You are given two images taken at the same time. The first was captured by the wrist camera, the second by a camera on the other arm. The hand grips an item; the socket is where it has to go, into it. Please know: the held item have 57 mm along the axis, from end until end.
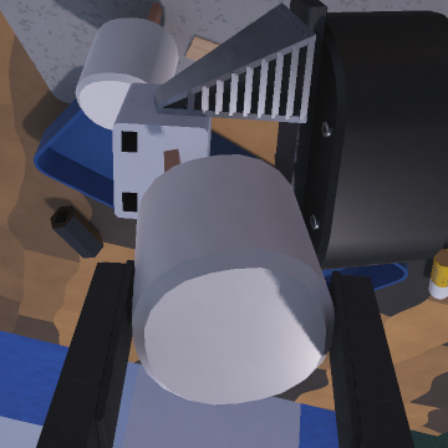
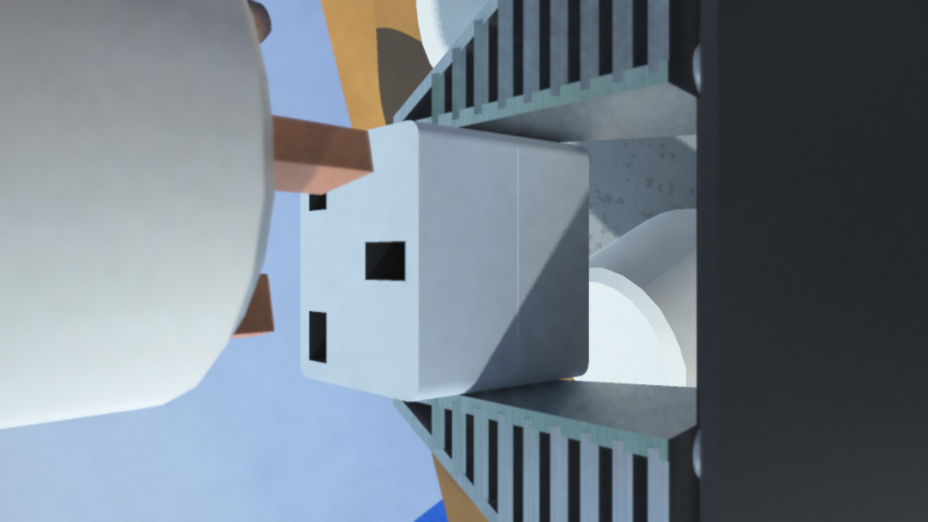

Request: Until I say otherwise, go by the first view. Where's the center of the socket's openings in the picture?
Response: (159, 174)

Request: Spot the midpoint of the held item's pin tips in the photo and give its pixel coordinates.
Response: (213, 186)

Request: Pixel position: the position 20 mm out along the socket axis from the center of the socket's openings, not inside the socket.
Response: (151, 210)

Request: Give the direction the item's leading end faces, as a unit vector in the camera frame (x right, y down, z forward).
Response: [-0.05, -0.40, 0.91]

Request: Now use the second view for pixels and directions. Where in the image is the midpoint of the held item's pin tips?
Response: (302, 185)

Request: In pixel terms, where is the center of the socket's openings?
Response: (353, 261)

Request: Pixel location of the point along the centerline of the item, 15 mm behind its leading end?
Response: (163, 172)

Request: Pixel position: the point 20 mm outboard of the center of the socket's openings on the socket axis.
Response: (209, 261)

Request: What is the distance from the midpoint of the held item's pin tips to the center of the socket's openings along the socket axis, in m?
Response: 0.0171 m

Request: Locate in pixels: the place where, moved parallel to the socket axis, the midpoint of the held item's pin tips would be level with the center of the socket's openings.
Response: (432, 194)

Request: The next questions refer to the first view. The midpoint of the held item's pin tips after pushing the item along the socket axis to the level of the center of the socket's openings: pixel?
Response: (215, 156)

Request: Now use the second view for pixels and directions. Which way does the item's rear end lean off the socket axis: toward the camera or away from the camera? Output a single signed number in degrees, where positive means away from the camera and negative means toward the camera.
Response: -7

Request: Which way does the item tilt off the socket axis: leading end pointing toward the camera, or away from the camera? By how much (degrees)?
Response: Away, 7 degrees

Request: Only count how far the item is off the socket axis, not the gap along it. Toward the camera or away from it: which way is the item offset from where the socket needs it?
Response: Toward

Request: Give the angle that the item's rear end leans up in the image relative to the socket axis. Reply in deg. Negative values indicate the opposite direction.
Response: 0

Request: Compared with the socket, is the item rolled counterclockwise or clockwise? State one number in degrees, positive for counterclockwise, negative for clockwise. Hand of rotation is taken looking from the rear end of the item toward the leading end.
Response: 12

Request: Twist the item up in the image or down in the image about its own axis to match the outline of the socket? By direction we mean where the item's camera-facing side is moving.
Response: Down

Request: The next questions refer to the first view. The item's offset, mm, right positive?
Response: 16.4 mm

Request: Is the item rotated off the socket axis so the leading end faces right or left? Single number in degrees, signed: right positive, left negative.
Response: -7

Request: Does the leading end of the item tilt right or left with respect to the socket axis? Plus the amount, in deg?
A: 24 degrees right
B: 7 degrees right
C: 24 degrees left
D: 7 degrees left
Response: D
